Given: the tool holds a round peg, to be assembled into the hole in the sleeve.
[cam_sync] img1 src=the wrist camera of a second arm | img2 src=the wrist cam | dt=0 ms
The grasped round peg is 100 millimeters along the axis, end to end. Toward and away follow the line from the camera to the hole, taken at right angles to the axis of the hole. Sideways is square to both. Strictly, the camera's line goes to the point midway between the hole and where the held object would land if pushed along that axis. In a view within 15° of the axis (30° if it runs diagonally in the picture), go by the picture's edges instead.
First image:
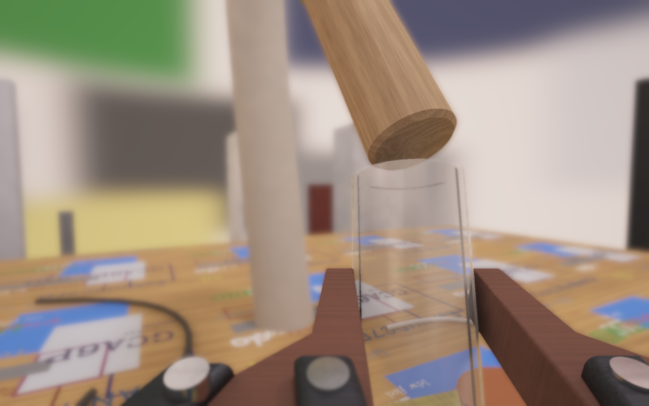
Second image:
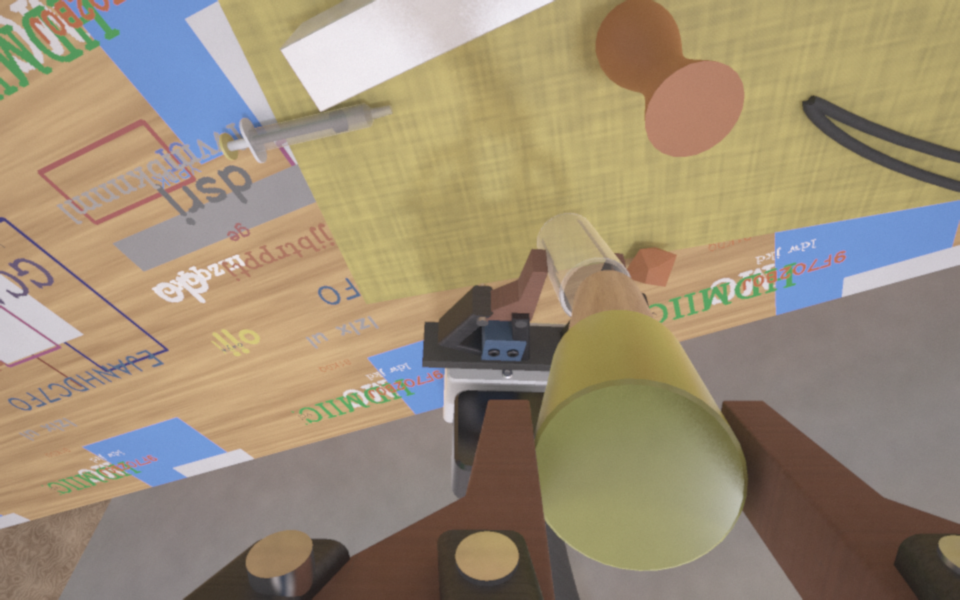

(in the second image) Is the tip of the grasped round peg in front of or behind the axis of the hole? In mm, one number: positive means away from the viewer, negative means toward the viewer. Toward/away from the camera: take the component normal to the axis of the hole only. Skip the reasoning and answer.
1.4

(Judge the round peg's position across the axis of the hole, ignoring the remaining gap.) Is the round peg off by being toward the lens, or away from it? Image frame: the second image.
Away from the lens, 1.4 mm.

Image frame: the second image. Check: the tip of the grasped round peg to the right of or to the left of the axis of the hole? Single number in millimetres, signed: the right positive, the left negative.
1.4

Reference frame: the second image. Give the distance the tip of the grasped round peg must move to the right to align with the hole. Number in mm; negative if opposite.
-1.4

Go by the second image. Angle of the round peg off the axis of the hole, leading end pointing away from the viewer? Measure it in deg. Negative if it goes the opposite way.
21
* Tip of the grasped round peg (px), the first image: (414, 146)
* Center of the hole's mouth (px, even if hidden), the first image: (406, 176)
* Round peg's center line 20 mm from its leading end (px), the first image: (381, 78)
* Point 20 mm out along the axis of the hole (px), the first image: (401, 88)
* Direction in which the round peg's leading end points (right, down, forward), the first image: [0.28, 0.87, -0.42]
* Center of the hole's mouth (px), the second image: (595, 292)
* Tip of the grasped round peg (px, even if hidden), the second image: (607, 302)
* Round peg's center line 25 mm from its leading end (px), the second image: (610, 322)
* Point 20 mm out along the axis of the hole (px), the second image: (614, 323)
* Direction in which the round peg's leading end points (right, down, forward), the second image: [0.21, -0.20, 0.96]
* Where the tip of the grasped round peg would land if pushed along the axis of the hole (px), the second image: (601, 293)
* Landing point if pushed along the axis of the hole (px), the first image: (415, 176)
